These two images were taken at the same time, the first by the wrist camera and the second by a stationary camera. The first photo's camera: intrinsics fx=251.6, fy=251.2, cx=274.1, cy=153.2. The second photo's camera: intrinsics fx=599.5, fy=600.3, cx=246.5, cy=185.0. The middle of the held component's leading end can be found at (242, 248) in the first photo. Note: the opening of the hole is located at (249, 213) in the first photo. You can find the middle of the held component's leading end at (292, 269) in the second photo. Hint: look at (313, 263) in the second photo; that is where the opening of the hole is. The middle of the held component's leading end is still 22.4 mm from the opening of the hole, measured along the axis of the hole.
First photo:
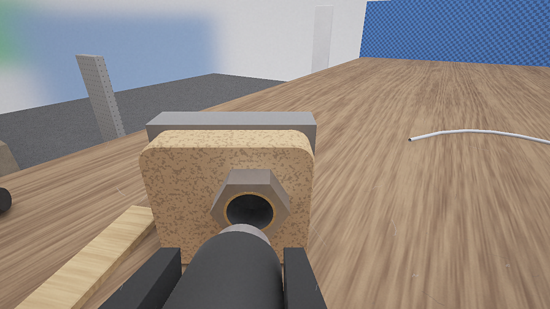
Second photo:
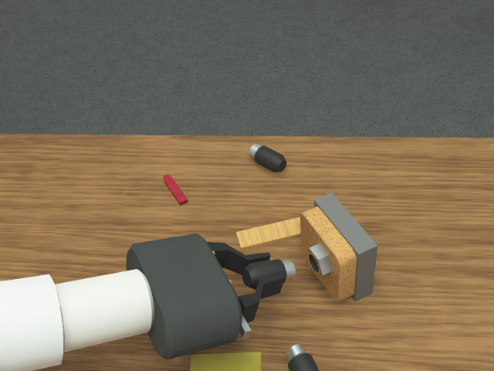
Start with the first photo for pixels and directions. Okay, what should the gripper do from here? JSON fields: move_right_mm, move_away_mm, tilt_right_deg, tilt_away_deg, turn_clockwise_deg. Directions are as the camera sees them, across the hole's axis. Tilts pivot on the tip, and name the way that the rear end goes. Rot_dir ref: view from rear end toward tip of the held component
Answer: {"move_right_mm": 0.9, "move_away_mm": 5.1, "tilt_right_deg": 3, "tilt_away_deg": 21, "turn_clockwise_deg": 0}
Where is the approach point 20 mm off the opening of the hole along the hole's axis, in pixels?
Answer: (244, 254)
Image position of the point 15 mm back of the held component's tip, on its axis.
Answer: (235, 277)
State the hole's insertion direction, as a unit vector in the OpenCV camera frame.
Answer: [0.00, -0.45, 0.89]
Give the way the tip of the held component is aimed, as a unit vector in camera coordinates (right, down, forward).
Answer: [-0.01, -0.10, 0.99]
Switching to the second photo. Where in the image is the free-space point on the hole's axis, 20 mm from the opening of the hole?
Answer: (294, 271)
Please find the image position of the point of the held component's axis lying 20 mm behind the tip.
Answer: (273, 272)
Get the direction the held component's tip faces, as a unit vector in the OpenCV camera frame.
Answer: [0.86, -0.08, 0.50]
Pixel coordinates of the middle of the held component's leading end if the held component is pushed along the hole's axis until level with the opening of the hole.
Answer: (313, 259)
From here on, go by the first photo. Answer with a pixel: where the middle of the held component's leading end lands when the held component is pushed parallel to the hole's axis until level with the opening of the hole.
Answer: (249, 202)
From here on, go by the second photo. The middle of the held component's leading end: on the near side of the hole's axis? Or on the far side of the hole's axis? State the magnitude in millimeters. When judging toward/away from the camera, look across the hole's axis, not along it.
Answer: 4.2 mm to the near side
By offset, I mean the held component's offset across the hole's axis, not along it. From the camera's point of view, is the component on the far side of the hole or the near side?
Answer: The near side
